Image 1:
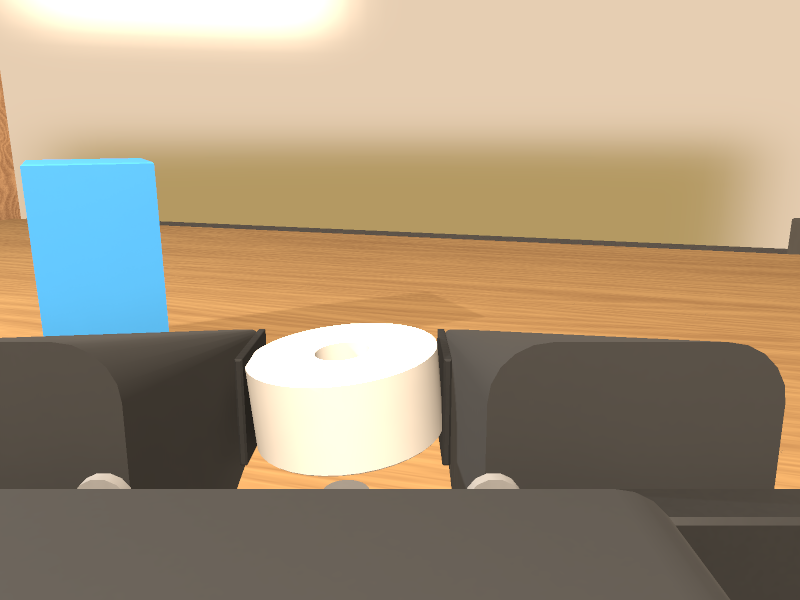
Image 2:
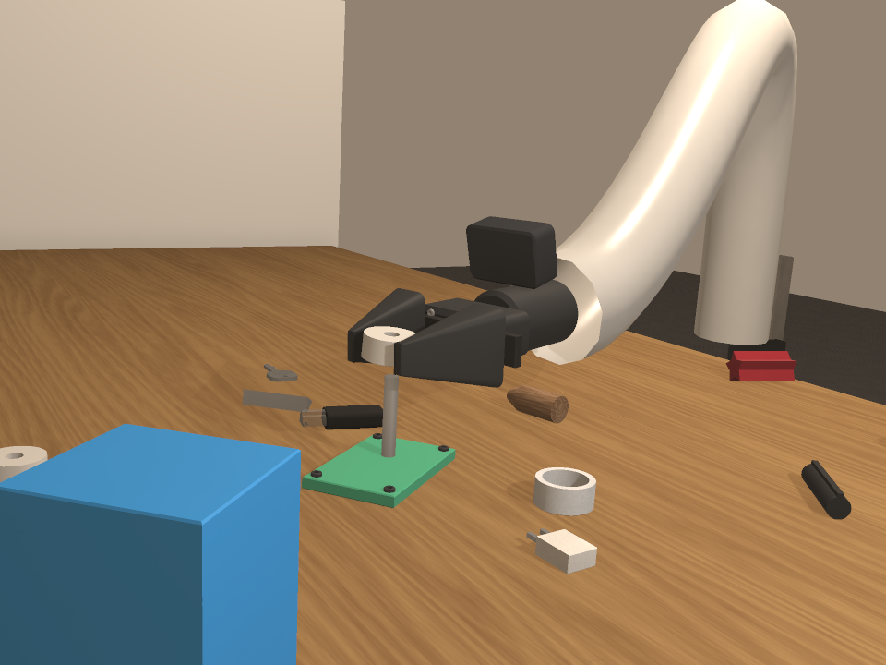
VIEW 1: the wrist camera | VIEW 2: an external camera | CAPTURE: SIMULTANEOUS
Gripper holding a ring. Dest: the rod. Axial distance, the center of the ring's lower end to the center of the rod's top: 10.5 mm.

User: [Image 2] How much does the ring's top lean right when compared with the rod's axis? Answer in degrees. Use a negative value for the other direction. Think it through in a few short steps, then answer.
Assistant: Bottom at [388, 358]
10 mm back along its center line: [390, 341]
If it were straight, that would be at [389, 340]
The difference has a component of 1.2 px right
At about 1.8 px/mm, that's 1.2 / 1.8 = 0.7 mm
Its top leans asin(0.7 / 10) = 4° that way, so its bottom points left
Answer: 4
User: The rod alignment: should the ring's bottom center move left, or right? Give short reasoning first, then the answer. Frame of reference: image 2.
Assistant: Bottom at [388, 358], rod at [391, 376]
Gap along the axis ≈ 10.5 mm
Pushed straight on, it lands at [388, 376]
Its miss has a component of 3.6 px left
Scale that way ≈ 1.78 px/mm
Offset = 3.6 / 1.78 = 2.0 mm
Answer: Right
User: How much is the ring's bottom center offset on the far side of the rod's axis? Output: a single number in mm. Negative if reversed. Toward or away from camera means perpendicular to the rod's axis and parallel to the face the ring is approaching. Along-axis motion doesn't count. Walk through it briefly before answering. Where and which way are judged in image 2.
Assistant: Image 2: bottom at [388, 358], rod at [391, 376]
Image 1: bottom at [351, 430], rod at [346, 491]
Let g be the gap along the axis, d the offset away from image 2's camera, and s the offset to the right in image 2
s ≈ -2.0 mm
In image 2 it looks 9.9 mm out along the axis: 0.97 g + 0.25 d = 9.9
In image 1 it looks 1.1 mm across the axis (right is positive): 0.63 d - 0.78 s = 1.1
Solving: g = 10.4 mm, d = -0.7 mm
Answer: -0.7
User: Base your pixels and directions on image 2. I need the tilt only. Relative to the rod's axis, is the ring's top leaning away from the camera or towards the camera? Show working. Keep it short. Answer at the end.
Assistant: If it were straight, the ring would be seen about 76° from end-on
It's seen about 73° from end-on
Its top leans 76 - 73 = 3° towards the camera, so its bottom points away from the camera
Answer: Towards
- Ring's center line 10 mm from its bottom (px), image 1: [344, 374]
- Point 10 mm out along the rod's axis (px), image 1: [344, 437]
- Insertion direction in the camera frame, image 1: [0.00, 0.97, 0.25]
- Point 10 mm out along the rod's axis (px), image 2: [392, 358]
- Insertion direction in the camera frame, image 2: [-0.05, 0.98, 0.20]
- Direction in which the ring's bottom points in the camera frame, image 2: [-0.12, 0.96, 0.26]
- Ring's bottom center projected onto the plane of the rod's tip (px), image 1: [352, 485]
